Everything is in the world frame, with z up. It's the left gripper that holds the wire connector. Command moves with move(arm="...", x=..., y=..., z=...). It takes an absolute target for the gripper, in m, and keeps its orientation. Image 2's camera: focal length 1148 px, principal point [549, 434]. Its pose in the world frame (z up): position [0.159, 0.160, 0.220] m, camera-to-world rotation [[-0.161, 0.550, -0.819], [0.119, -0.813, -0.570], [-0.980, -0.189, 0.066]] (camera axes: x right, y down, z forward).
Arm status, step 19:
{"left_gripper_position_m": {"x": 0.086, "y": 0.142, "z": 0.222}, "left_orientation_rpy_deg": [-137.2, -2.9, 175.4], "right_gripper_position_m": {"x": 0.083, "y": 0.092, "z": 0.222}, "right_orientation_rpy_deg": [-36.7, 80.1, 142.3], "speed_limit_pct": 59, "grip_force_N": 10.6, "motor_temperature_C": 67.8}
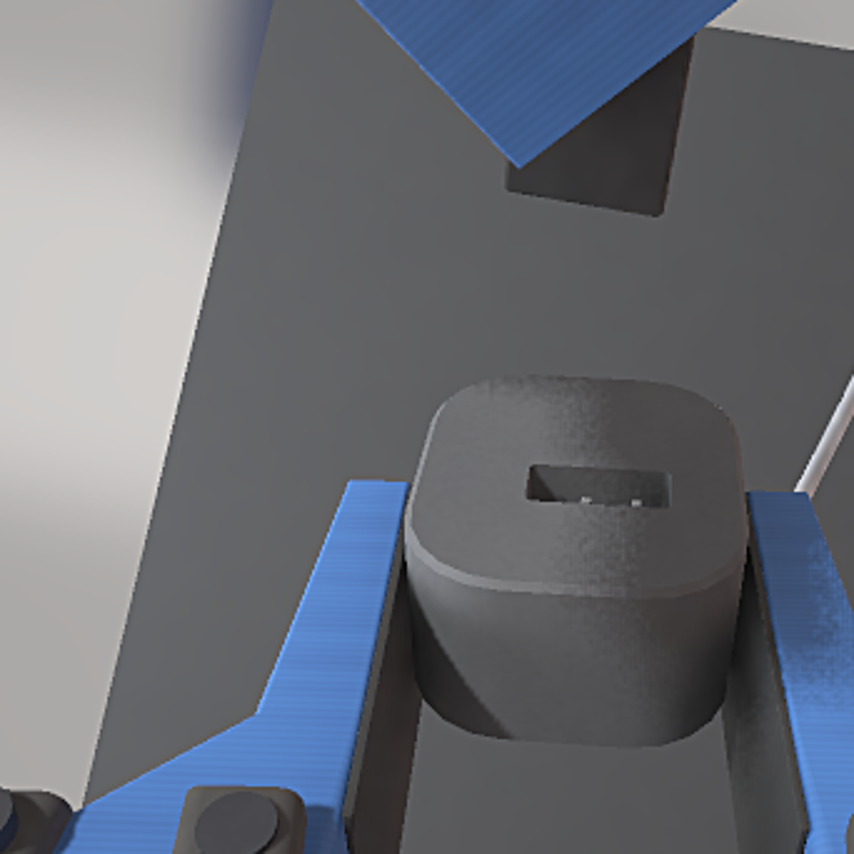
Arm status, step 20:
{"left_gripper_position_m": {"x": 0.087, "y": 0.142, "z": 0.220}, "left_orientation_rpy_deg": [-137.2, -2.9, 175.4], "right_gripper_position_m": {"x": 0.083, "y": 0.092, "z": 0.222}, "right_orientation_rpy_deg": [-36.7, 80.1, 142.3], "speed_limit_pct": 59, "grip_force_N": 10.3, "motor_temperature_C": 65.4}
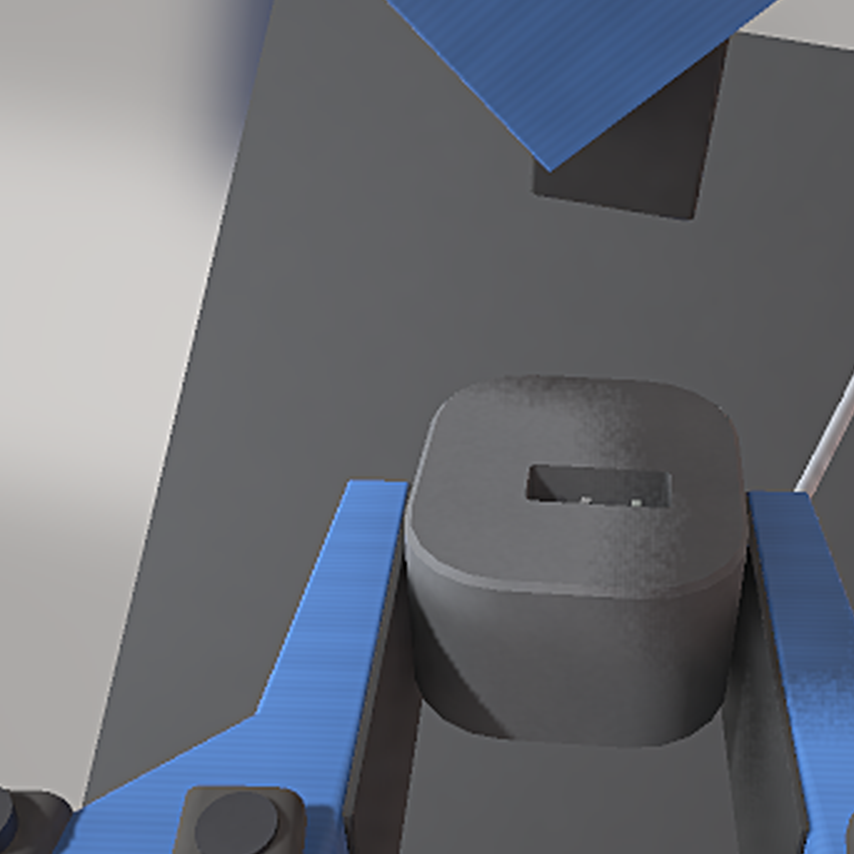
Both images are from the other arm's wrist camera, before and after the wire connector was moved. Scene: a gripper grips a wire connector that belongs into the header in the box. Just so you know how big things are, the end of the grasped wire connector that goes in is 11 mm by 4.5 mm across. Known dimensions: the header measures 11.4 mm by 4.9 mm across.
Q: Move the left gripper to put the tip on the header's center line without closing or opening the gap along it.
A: move(arm="left", x=0.087, y=0.142, z=0.220)
